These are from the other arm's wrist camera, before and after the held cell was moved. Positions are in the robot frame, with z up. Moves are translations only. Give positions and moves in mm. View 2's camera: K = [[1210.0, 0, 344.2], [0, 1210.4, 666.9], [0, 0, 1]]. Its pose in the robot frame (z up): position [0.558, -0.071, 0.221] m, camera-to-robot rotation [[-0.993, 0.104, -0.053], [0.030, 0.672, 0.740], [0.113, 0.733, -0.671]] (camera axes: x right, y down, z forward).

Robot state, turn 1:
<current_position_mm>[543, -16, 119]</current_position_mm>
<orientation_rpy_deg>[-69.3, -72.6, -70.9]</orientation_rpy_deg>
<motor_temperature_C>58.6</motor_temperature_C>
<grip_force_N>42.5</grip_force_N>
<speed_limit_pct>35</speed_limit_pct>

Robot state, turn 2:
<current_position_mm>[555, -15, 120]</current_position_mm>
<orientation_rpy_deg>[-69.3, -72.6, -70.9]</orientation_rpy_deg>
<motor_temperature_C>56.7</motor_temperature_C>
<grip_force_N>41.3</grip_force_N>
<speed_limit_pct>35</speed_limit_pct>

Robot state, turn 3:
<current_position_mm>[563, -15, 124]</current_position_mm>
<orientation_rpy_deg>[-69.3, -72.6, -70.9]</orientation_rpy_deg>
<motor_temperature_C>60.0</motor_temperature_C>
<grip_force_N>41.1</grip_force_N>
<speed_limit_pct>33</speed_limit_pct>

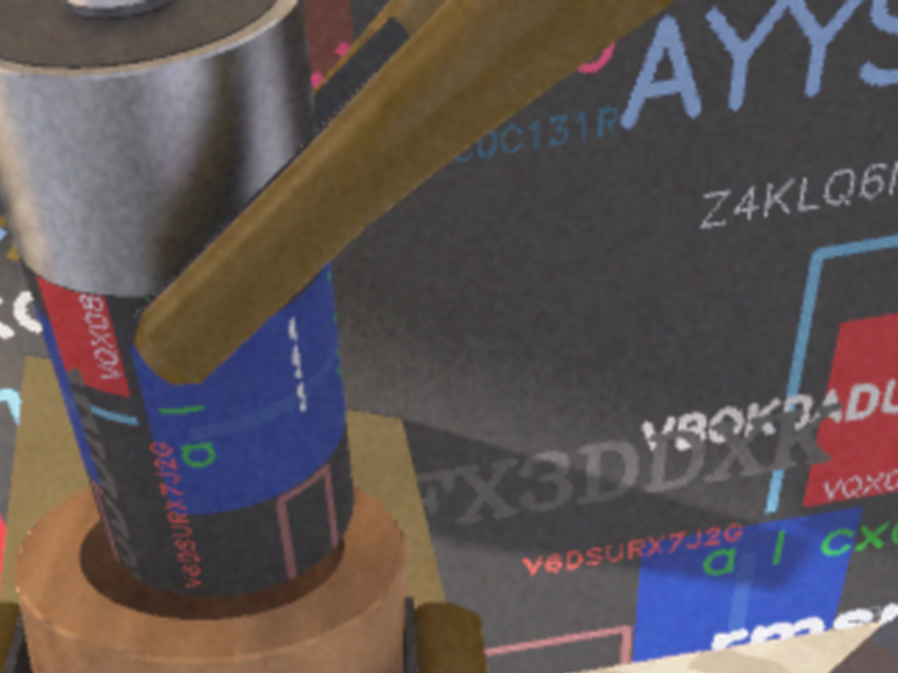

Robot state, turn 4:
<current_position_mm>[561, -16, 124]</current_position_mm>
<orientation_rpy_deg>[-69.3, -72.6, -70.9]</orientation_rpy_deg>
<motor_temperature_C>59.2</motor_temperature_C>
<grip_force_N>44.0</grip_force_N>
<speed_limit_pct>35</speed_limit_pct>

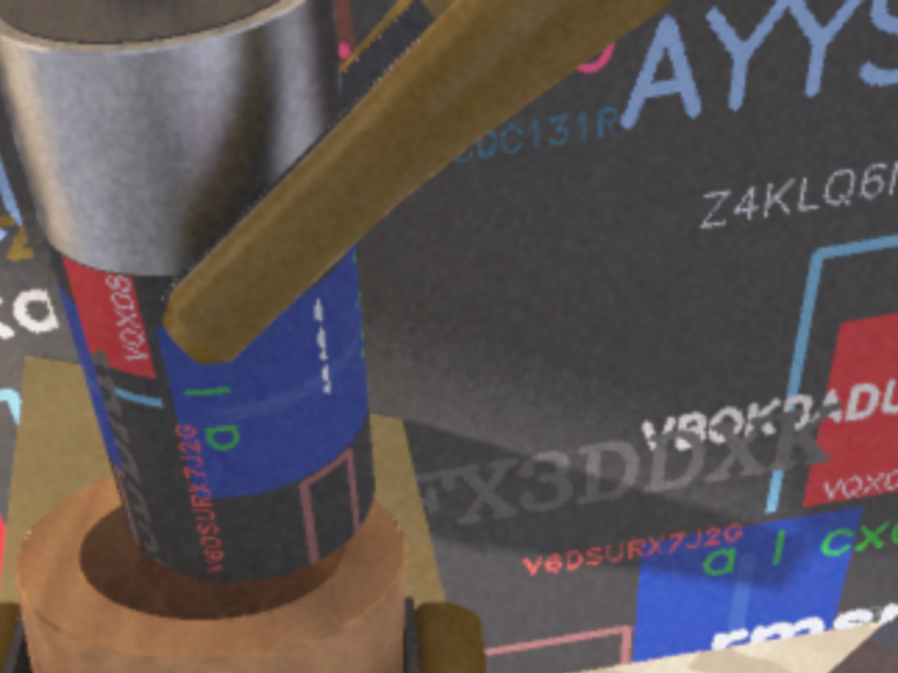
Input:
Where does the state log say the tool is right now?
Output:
[561, -16, 124]

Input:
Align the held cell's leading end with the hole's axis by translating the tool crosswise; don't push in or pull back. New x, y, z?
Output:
[565, -16, 124]

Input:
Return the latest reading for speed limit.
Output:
35%
